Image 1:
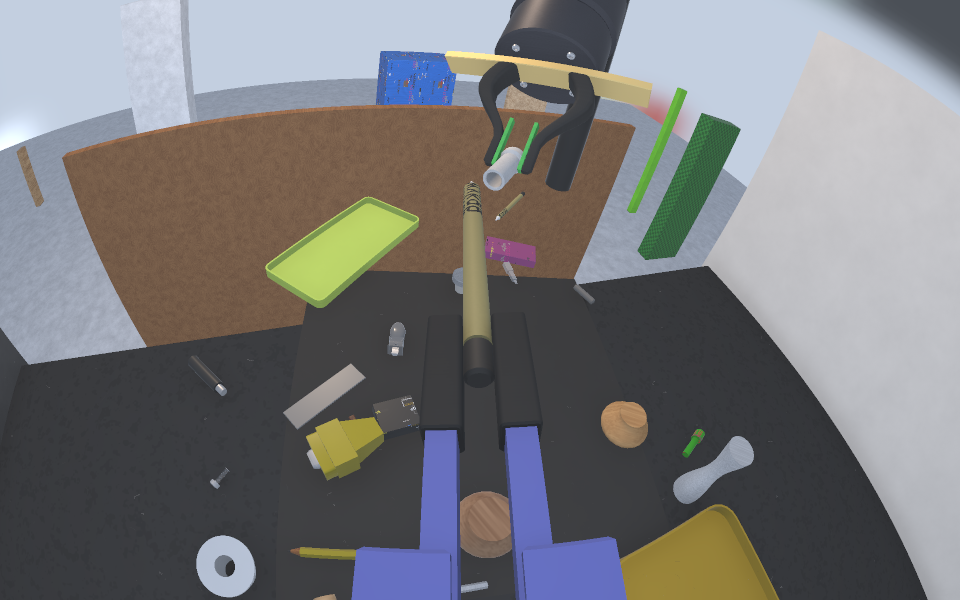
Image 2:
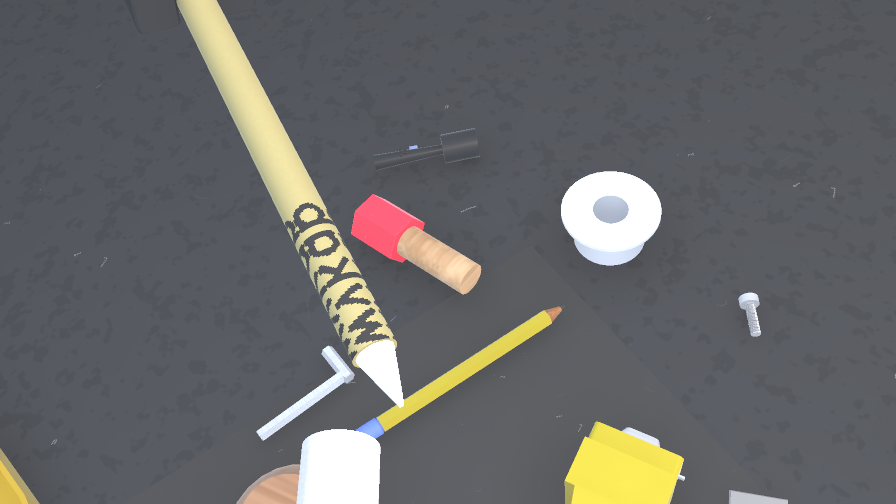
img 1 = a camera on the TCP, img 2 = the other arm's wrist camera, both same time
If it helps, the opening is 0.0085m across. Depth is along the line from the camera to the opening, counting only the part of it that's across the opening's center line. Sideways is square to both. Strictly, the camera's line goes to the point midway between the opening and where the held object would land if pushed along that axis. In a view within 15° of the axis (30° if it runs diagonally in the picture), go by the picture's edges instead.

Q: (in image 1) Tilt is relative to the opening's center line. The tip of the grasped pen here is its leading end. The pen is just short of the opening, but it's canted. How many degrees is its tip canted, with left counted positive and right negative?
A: +17°
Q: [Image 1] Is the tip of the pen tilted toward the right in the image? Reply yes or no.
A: no
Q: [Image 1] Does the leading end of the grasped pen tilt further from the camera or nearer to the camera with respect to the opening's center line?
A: Further
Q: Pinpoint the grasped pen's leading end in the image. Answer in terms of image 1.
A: (471, 181)
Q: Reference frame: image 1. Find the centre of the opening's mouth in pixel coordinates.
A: (493, 180)
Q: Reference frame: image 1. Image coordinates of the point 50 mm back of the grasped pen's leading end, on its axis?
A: (473, 230)
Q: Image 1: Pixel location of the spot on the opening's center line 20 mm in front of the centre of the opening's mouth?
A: (477, 197)
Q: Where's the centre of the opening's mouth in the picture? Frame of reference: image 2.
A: (341, 447)
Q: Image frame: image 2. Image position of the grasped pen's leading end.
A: (401, 405)
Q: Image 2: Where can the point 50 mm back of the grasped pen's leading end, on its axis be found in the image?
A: (288, 182)
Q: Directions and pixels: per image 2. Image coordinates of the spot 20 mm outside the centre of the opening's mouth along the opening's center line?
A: (348, 337)
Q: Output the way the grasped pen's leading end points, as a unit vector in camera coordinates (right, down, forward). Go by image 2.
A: [0.45, 0.75, -0.48]
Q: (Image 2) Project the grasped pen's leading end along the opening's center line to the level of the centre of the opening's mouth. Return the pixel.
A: (401, 446)
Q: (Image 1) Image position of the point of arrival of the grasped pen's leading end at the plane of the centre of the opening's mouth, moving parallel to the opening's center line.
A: (477, 176)
